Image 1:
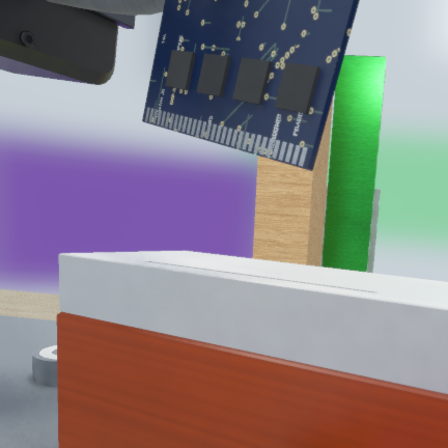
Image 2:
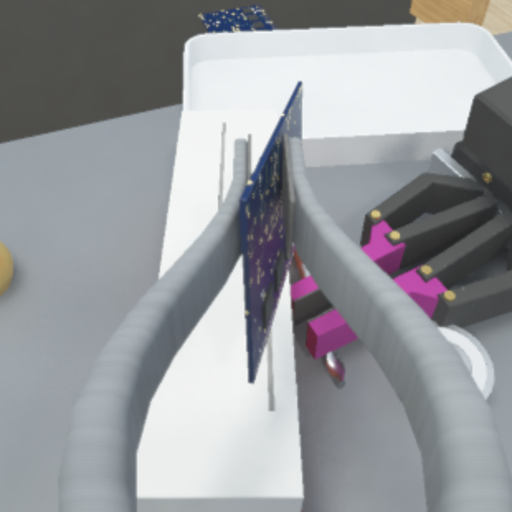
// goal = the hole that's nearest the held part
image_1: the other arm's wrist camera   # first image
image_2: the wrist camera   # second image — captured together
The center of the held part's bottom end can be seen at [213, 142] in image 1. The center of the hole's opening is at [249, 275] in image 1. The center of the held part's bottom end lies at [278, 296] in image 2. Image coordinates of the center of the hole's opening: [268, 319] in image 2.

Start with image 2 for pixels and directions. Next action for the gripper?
Tilt the held part's upper end 2° right and 12° closer to the camera, pivoting on its lower end. Twist it 15° counterclockwise, as seen from its upper end. Move the held part 0.27 cm left and 1.02 cm farther from the camera. Then slide it straight in.

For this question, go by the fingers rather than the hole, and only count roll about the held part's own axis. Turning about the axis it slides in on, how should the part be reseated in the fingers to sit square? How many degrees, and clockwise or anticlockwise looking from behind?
15 degrees anticlockwise

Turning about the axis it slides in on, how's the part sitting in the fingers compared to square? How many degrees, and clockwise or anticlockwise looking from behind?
15 degrees clockwise
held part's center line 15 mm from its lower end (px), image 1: [228, 75]
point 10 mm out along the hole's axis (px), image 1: [251, 232]
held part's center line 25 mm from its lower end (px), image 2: [277, 231]
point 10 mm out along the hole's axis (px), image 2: [269, 303]
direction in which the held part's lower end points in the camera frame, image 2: [0.03, 0.86, 0.51]
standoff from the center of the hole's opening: 2.99 cm
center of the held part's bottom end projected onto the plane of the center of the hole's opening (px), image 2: [275, 346]
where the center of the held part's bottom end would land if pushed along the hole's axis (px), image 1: [208, 270]
